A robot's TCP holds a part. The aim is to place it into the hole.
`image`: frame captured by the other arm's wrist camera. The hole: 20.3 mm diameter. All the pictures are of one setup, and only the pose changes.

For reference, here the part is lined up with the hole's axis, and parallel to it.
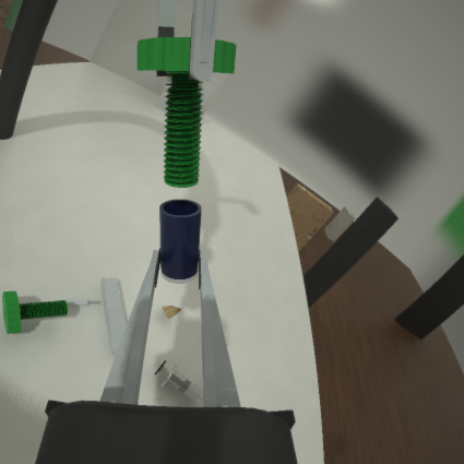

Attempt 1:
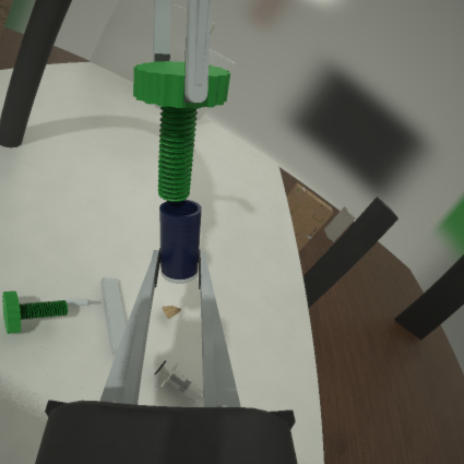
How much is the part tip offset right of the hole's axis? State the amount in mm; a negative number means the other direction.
-4.2
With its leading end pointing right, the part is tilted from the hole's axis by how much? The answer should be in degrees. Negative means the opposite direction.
-2
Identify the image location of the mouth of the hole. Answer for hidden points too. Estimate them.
(180, 207)
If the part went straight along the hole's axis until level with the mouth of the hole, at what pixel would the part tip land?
(173, 198)

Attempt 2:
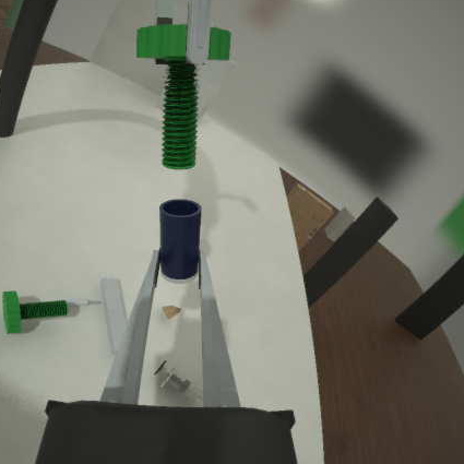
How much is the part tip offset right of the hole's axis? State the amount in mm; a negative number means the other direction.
-1.7
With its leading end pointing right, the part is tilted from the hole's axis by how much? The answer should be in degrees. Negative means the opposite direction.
0
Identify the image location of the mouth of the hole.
(180, 207)
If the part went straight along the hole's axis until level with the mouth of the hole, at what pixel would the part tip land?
(177, 201)

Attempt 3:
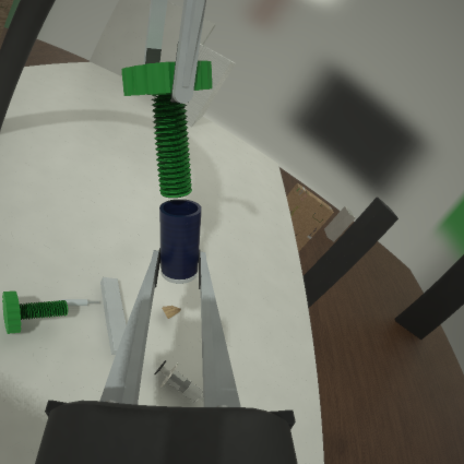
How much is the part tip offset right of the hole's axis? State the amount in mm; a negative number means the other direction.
-2.8
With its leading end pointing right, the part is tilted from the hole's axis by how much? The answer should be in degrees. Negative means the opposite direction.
6
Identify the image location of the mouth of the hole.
(180, 207)
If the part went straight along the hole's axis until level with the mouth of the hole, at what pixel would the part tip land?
(175, 199)

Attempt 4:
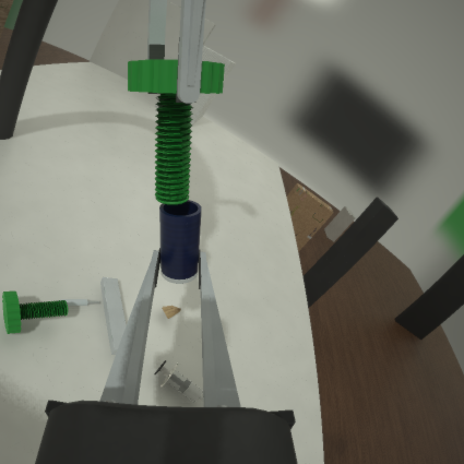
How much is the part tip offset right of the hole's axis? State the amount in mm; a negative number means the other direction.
-5.0
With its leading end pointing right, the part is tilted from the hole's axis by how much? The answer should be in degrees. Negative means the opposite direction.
0
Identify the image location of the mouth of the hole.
(180, 207)
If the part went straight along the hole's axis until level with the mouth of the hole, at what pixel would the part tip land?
(171, 207)
